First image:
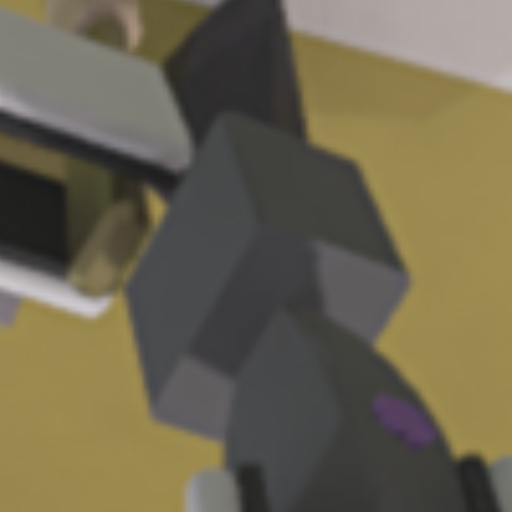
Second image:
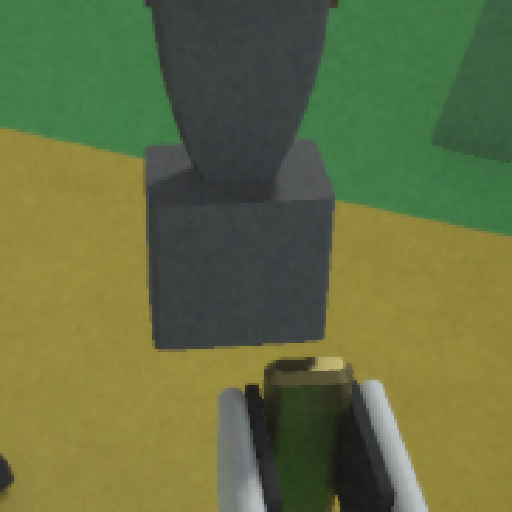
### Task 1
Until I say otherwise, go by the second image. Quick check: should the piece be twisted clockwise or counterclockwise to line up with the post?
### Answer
clockwise

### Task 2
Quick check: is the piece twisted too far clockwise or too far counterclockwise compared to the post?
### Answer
counterclockwise

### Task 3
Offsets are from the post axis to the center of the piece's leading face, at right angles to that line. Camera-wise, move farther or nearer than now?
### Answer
Nearer

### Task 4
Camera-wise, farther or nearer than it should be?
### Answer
Farther

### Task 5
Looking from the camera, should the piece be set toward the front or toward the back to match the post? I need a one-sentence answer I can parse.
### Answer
It should be set toward the front.

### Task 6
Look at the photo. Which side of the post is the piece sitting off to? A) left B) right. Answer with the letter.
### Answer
A

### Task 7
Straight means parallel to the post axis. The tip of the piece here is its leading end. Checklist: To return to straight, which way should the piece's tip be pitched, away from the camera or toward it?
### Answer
The tip should be pitched 4.4° away from the camera.

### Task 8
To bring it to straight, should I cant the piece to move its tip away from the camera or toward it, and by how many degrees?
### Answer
Tip away from the camera, 4.4°
